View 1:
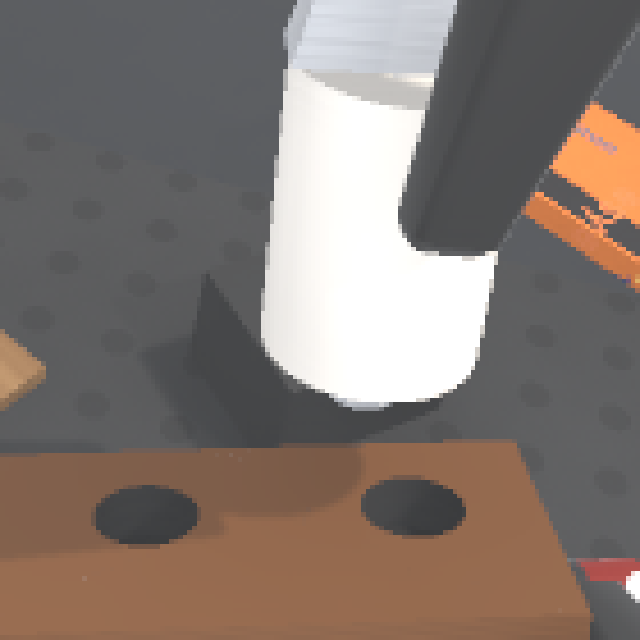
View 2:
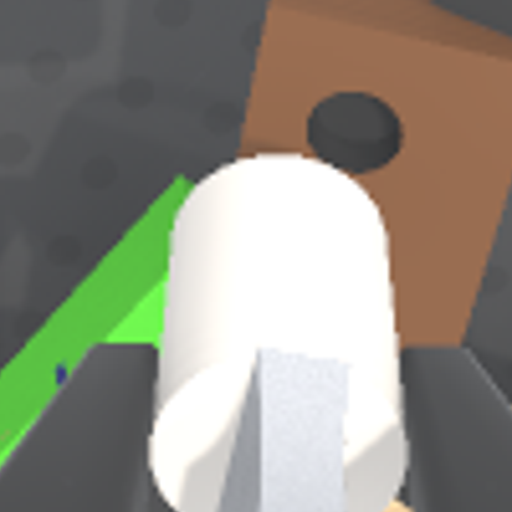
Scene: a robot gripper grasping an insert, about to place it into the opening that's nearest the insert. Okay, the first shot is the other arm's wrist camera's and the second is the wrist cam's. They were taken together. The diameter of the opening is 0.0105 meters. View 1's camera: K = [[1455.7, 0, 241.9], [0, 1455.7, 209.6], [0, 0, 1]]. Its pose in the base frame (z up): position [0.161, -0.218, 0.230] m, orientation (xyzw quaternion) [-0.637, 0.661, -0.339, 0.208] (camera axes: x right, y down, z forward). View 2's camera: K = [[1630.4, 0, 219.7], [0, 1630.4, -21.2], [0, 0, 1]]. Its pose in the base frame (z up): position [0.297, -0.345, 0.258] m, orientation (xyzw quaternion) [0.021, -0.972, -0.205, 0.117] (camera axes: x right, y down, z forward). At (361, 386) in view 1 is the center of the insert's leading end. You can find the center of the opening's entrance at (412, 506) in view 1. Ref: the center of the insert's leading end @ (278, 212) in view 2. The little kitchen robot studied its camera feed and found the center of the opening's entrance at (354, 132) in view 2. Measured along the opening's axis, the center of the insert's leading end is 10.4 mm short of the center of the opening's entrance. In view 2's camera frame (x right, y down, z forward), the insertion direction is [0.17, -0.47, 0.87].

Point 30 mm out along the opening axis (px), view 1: (430, 231)
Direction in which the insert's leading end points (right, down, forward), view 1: [-0.08, 0.86, 0.50]
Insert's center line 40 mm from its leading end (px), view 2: (278, 488)
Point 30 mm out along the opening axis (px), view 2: (321, 312)
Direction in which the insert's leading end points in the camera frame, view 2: [0.03, -0.44, 0.90]
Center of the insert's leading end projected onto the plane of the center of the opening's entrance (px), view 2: (291, 155)
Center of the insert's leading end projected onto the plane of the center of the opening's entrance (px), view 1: (357, 474)

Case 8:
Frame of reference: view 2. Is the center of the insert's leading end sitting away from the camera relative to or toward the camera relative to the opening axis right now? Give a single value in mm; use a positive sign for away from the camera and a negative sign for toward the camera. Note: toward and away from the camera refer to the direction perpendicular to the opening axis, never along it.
4.7

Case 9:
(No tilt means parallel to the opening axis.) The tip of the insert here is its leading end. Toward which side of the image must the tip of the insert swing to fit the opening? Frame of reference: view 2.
Right

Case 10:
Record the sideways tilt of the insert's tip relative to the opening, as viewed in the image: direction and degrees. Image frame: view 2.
Left, 8°

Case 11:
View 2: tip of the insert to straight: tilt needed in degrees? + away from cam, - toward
-3°

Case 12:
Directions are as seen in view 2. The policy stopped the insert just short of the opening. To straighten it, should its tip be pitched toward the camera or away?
Its tip should be pitched toward the camera.
